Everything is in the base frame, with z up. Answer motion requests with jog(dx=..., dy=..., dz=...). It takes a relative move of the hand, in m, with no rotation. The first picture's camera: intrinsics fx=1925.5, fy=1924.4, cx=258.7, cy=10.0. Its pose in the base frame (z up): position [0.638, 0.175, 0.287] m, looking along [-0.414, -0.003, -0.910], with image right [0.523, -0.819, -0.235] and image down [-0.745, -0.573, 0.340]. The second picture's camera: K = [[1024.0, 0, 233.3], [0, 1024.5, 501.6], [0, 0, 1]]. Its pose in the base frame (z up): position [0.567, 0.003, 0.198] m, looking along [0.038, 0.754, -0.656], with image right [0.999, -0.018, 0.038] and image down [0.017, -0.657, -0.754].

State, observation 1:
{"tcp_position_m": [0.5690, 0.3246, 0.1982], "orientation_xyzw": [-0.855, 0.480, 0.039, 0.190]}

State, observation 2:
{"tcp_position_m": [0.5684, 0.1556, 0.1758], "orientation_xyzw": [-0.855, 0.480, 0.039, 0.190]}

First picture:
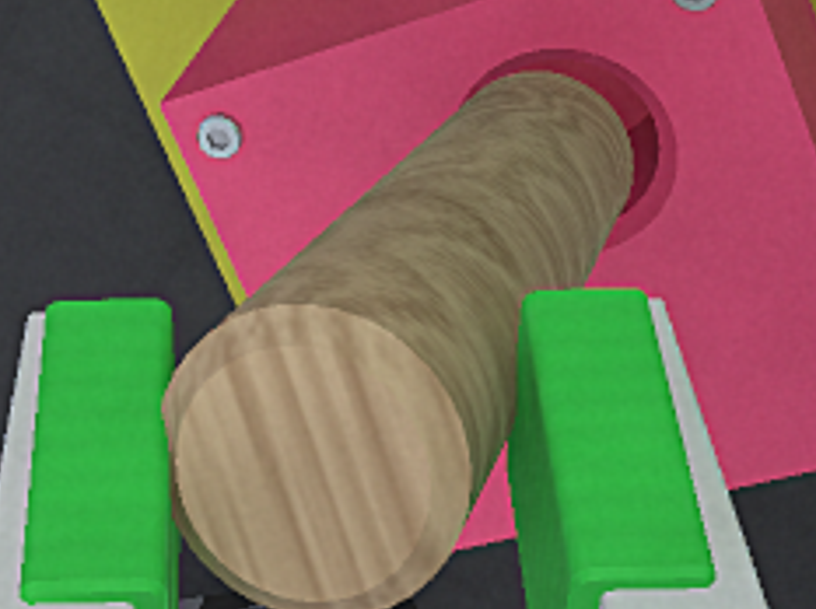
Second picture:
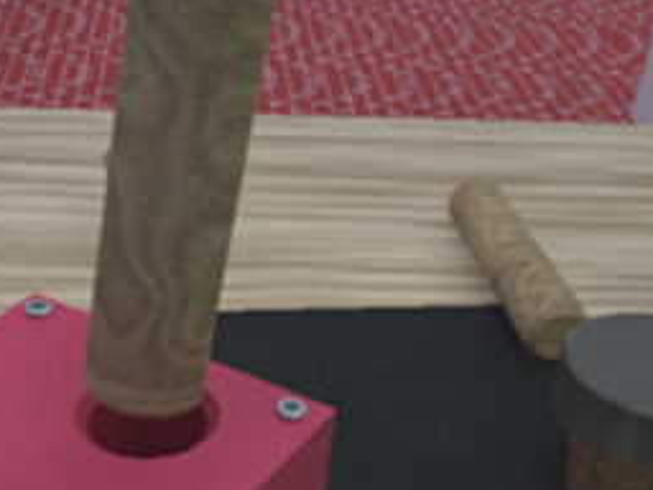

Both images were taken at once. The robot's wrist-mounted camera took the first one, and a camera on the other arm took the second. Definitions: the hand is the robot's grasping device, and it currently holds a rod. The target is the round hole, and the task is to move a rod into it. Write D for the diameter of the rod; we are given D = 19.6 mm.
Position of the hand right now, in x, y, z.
[0.5684, 0.1556, 0.1758]
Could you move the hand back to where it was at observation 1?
jog(dx=0.0006, dy=0.1690, dz=0.0224)
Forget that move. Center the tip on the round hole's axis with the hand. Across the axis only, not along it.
jog(dx=0.0011, dy=-0.0017, dz=0.0000)
